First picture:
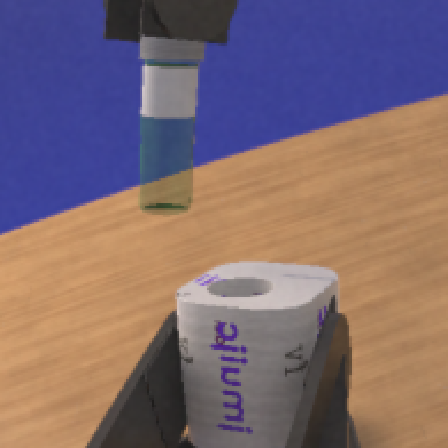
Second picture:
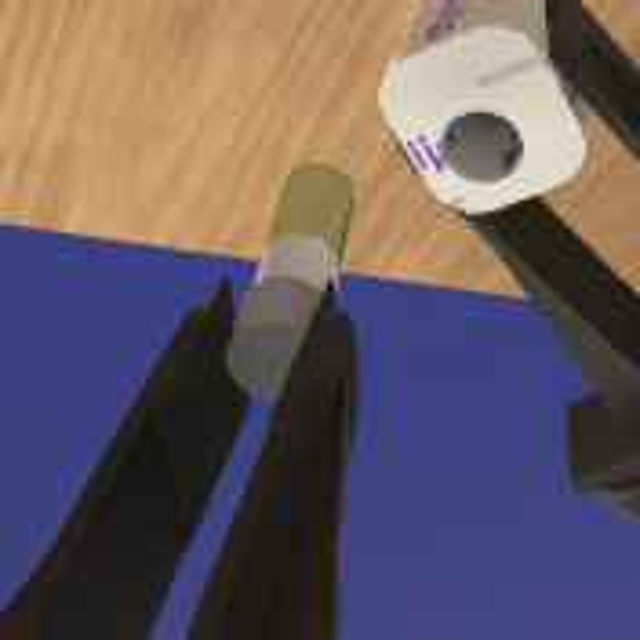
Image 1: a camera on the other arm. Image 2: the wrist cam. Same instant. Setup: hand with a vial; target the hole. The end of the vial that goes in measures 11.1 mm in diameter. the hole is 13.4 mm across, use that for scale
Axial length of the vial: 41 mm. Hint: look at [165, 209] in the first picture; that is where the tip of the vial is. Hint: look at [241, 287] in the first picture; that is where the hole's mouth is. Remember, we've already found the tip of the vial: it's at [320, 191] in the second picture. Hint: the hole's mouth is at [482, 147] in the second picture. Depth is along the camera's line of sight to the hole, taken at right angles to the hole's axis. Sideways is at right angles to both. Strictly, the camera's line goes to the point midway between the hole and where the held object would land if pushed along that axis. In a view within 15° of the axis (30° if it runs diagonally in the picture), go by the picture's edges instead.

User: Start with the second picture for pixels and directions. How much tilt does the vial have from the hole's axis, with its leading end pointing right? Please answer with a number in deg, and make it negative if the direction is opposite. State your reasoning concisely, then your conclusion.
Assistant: Leading end at [320, 191]
30 mm back along its center line: [290, 309]
If it were straight, that would be at [271, 311]
The difference has a component of 17.5 px right
At about 7.34 px/mm, that's 17.5 / 7.34 = 2.4 mm
Its back end leans asin(2.4 / 30) = 5° that way, so its leading end points left
Final answer: -5

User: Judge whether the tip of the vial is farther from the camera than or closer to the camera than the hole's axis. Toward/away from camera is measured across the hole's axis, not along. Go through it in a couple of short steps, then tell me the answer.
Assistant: The second picture: leading end at [320, 191], hole at [482, 147]
The first picture: leading end at [165, 209], hole at [241, 287]
Let g be the gap along the axis, d the offset away from the second picture's camera, and s the offset to the right in the second picture
s ≈ -22.1 mm
In the second picture it looks 12.2 mm out along the axis: 0.52 g + 0.85 d + 0.09 s = 12.2
In the first picture it looks 17.1 mm out along the axis: 0.96 g - 0.09 d - 0.27 s = 17.1
Solving: g = 12.4 mm, d = 9.1 mm
Final answer: Farther

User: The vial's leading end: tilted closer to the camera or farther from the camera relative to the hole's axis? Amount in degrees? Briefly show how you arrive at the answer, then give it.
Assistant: Leading end at [320, 191]
30 mm back along its center line: [290, 309]
If it were straight, that would be at [271, 311]
The difference has a component of 7.0 px closer to the camera
At about 5.59 px/mm, that's 7.0 / 5.59 = 1.3 mm
Its back end leans asin(1.3 / 30) = 2° that way, so its leading end points farther from the camera
Final answer: 2° farther

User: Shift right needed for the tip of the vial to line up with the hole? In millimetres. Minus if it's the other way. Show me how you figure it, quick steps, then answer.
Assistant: Leading end at [320, 191], hole at [482, 147]
Gap along the axis ≈ 12.5 mm
Pushed straight in, it lands at [337, 149]
Its miss has a component of 136.5 px left
Scale that way ≈ 6.18 px/mm
Offset = 136.5 / 6.18 = 22.1 mm
Final answer: 22.1

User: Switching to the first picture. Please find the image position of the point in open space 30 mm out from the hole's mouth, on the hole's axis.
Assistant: [237, 132]

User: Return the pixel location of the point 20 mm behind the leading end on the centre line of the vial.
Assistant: [168, 115]

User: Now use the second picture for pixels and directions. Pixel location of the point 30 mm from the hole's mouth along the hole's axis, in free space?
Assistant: [456, 256]

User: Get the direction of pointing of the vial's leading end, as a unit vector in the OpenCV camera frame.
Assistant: [-0.08, -0.58, 0.81]

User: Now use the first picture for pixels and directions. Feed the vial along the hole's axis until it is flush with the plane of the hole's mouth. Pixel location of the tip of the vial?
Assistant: [168, 266]

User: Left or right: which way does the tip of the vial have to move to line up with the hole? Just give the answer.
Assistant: Right
